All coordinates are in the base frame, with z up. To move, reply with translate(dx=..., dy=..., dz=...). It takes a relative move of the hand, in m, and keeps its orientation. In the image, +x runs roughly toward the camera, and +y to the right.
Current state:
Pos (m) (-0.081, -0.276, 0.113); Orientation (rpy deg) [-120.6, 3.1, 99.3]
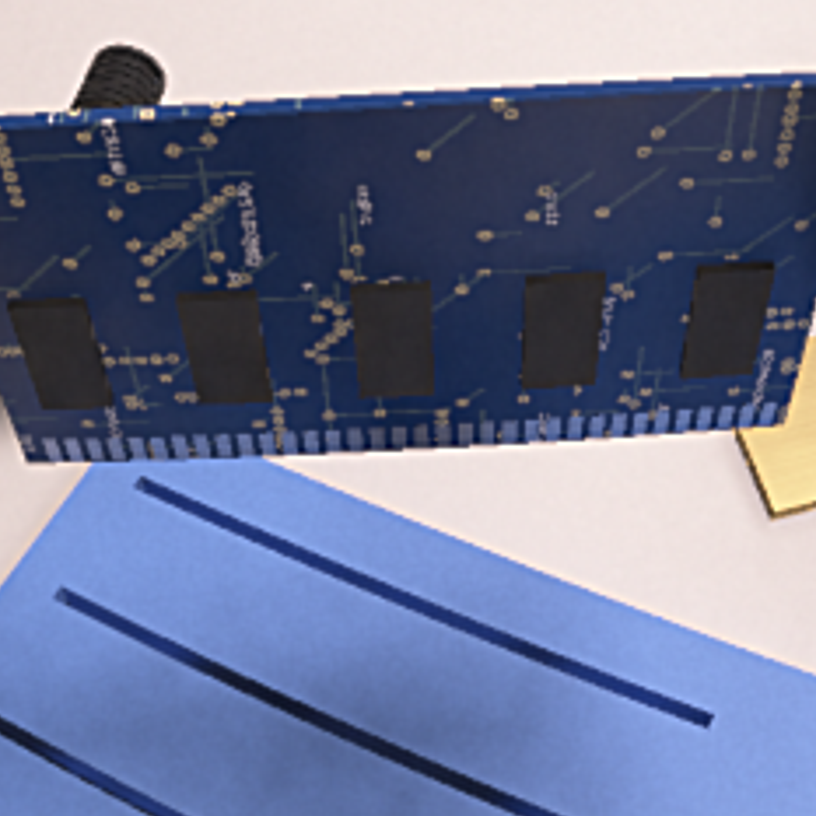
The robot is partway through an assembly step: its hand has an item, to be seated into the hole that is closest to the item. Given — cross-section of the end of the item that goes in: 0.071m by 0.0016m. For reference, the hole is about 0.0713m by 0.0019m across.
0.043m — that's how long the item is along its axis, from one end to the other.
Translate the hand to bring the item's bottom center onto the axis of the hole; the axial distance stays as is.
translate(dx=-0.001, dy=-0.001, dz=0.000)

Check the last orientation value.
[-120.6, 3.1, 99.3]

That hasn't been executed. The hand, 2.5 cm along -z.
translate(dx=0.000, dy=0.000, dz=-0.025)
